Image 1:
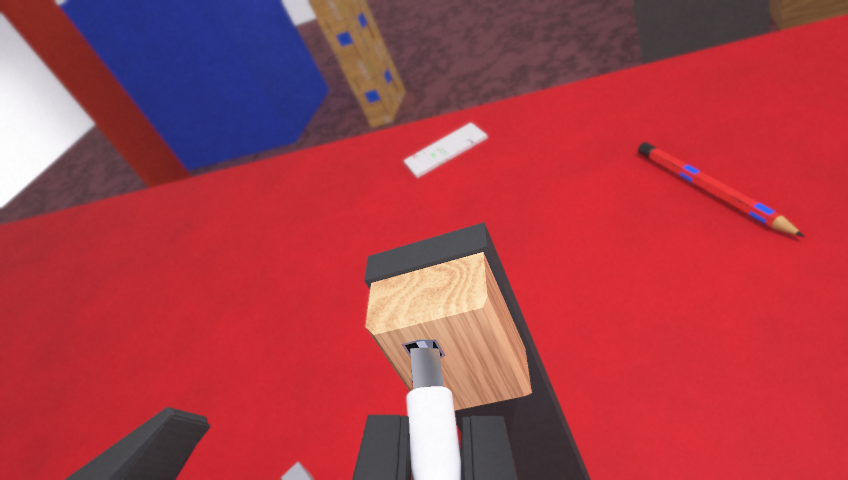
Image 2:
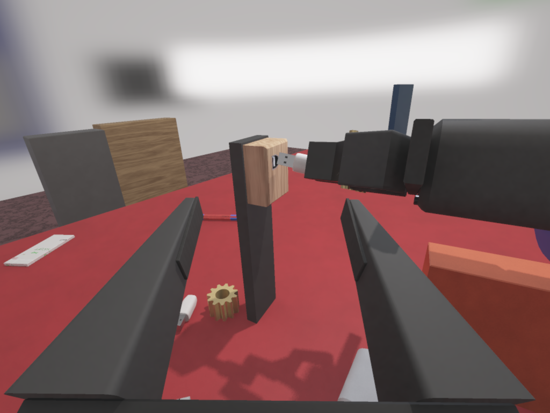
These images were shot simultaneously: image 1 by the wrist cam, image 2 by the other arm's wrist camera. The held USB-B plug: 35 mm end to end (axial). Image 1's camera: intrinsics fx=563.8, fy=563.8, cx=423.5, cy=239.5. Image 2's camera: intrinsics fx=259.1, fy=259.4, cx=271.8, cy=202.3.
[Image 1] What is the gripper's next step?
Swing the held USB-B plug's tail end 6° to the left and 7° nearer to the camera, pivoting on its leading end. Turn it 21° anticlockwise, as seen from its tail end. Move the held USB-B plug 0.002 m further from the camera. Then push it straight in.
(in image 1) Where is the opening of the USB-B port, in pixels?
(424, 351)
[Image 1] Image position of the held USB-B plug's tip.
(424, 355)
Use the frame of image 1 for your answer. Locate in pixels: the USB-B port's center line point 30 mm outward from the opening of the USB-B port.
(421, 459)
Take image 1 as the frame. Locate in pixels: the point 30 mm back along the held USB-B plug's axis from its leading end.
(436, 474)
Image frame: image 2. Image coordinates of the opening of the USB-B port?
(275, 161)
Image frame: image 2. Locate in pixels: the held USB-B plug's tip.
(279, 158)
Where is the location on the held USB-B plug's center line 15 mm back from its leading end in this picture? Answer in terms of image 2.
(300, 163)
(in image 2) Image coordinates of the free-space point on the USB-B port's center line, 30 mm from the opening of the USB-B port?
(316, 165)
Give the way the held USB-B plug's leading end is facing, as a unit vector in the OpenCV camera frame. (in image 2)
[-0.89, -0.27, 0.36]
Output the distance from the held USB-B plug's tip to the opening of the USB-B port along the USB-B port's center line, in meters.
0.003 m
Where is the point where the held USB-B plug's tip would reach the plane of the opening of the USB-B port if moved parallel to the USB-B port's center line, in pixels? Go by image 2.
(275, 158)
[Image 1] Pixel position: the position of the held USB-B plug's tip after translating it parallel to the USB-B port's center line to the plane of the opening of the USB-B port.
(425, 345)
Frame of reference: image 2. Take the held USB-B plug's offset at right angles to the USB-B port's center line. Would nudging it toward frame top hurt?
Yes
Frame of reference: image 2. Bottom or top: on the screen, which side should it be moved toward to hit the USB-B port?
bottom
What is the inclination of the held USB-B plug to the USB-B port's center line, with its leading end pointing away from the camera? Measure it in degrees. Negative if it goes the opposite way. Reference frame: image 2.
-5
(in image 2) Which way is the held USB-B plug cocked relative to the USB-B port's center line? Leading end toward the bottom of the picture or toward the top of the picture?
Up
